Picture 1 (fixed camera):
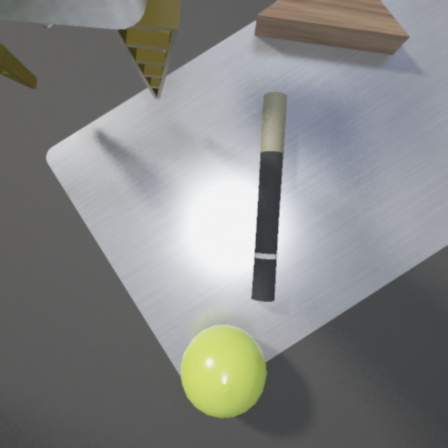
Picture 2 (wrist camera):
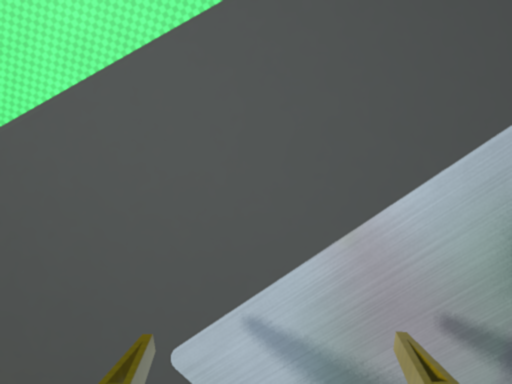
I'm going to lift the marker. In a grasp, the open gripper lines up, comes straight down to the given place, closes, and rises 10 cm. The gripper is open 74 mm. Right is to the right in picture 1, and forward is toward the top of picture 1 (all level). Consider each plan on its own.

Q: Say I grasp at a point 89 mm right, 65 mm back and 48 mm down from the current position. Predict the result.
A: A finger hits the table on the way in.

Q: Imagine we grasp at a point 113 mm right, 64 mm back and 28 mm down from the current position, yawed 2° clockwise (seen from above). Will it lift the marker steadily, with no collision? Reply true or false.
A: true

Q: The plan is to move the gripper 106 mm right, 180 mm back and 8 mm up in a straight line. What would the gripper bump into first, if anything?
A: The ball

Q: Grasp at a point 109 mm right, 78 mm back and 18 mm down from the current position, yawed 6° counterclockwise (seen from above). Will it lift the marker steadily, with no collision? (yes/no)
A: no

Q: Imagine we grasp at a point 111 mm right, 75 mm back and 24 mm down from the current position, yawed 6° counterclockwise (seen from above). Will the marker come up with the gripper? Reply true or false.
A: true

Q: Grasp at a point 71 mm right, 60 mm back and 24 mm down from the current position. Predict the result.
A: A finger hits the marker on the way in.
